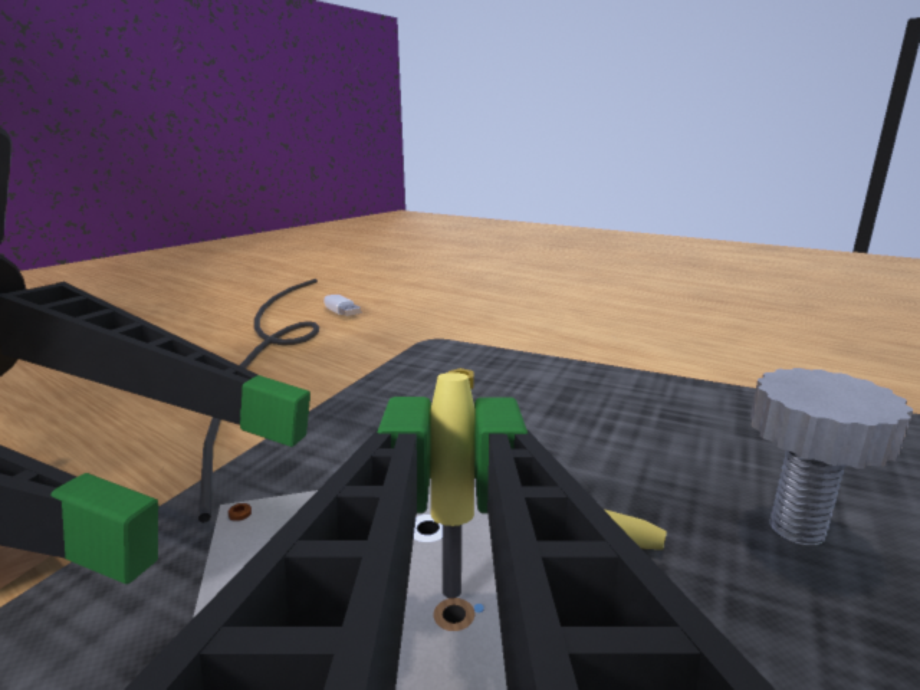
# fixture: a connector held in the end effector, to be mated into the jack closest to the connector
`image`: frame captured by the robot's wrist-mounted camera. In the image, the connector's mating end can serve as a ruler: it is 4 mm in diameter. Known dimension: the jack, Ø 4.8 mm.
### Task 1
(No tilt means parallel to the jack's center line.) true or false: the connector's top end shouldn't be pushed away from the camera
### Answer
true
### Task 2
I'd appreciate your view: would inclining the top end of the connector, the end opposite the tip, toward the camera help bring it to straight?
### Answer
Yes
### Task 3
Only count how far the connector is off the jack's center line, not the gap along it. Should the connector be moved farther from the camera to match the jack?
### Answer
No
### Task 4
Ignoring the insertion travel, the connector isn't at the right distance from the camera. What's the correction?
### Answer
Bring it closer to the camera.
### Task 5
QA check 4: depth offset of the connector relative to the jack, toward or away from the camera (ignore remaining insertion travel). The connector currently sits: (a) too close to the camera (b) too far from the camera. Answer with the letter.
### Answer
b
